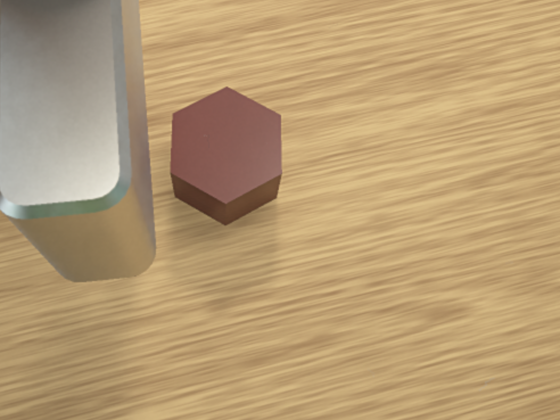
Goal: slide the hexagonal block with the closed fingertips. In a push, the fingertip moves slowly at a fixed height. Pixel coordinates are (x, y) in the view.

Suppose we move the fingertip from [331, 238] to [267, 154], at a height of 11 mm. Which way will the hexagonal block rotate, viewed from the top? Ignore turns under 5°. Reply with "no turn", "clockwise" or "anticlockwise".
anticlockwise
